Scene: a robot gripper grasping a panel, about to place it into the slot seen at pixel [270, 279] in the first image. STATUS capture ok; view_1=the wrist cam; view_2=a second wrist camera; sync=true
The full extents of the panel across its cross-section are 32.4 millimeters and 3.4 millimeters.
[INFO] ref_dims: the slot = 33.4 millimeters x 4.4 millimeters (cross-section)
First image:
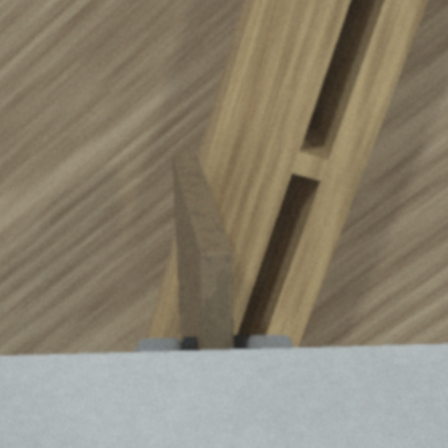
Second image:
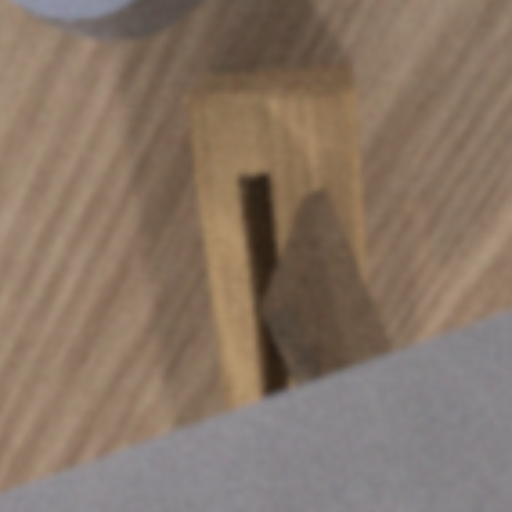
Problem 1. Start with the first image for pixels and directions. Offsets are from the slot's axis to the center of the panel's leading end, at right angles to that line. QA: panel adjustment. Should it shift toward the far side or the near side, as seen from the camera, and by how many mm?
Far side, 4.9 mm

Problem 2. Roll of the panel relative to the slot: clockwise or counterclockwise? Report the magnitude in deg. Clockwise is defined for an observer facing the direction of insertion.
Counterclockwise, 18°

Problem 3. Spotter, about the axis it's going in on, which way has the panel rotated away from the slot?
Counterclockwise

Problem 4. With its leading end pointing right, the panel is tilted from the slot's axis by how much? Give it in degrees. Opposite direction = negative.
-7

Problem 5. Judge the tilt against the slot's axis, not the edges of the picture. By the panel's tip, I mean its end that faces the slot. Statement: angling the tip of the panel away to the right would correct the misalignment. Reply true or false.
true

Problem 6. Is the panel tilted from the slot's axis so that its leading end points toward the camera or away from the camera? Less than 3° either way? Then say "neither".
neither

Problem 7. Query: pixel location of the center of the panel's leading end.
[188, 263]

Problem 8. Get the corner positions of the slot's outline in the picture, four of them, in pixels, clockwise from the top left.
[291, 172], [320, 180], [251, 376], [225, 369]

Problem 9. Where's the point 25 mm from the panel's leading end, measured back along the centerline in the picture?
[208, 341]

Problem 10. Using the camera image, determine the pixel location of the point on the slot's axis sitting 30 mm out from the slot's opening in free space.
[283, 381]

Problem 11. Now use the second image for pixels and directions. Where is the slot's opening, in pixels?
[266, 291]

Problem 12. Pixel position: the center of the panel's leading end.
[359, 298]

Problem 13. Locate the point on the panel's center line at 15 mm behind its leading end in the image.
[350, 347]

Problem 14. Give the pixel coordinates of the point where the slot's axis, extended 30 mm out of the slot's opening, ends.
[253, 383]

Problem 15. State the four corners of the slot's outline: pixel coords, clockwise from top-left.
[237, 175], [270, 172], [292, 397], [262, 399]

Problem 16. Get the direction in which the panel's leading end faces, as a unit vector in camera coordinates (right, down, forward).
[0.11, -0.49, 0.86]

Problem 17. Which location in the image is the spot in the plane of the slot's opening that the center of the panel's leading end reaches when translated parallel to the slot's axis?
[358, 290]

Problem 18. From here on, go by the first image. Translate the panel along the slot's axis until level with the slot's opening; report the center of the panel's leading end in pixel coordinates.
[188, 253]
